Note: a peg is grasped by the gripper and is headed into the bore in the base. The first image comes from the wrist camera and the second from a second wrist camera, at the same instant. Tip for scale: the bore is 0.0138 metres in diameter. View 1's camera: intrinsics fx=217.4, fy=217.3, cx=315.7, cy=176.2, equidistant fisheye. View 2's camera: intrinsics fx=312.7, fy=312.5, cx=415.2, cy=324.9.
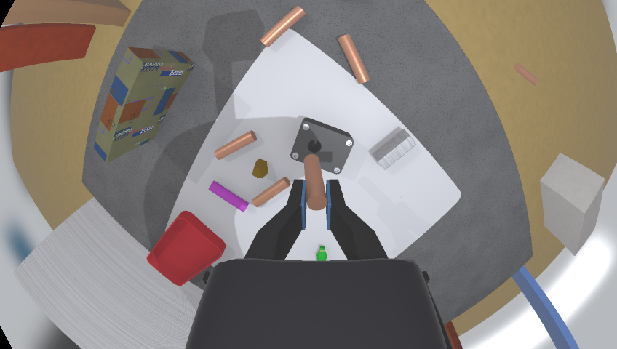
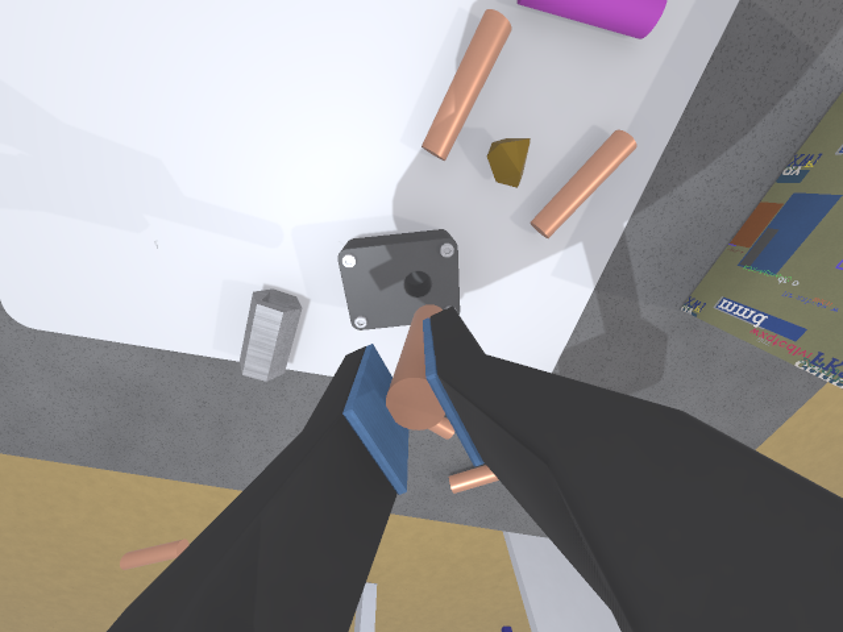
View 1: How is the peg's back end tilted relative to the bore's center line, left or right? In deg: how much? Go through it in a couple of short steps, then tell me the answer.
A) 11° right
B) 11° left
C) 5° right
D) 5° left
Tip at (311, 160)
50 mm back along its center line: (316, 199)
If it were straight, that would be at (309, 188)
The difference has a component of 7.1 px right
At about 1.56 px/mm, that's 7.1 / 1.56 = 4.6 mm
Its back end leans asin(4.6 / 50) = 5° that way, so its tip points left
So: C
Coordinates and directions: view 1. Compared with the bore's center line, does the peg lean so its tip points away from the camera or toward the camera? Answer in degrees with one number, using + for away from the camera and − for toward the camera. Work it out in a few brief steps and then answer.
Tip at (311, 160)
50 mm back along its center line: (316, 199)
If it were straight, that would be at (309, 188)
The difference has a component of 10.7 px away from the camera
At about 1.36 px/mm, that's 10.7 / 1.36 = 7.9 mm
Its back end leans asin(7.9 / 50) = 9° that way, so its tip points toward the camera
So: -9
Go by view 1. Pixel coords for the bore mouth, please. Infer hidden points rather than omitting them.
(314, 146)
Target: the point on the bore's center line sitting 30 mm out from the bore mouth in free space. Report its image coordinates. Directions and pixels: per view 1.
(314, 155)
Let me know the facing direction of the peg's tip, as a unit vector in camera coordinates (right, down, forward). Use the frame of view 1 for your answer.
[-0.08, -0.56, 0.83]
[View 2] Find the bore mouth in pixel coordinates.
(417, 284)
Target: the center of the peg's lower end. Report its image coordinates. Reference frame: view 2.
(430, 321)
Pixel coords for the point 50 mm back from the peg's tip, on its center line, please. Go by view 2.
(417, 394)
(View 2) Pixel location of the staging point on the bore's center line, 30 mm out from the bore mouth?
(421, 308)
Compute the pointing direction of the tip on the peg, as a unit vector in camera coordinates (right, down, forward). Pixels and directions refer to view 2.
[0.10, -0.34, 0.94]
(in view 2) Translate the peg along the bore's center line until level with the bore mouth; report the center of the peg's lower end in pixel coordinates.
(422, 283)
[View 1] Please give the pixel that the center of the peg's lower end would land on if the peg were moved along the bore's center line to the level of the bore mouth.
(312, 146)
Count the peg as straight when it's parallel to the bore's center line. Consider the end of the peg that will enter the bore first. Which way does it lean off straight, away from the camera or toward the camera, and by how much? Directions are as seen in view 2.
Away from the camera, 8°
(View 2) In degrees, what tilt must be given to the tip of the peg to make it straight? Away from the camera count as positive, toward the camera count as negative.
-8°
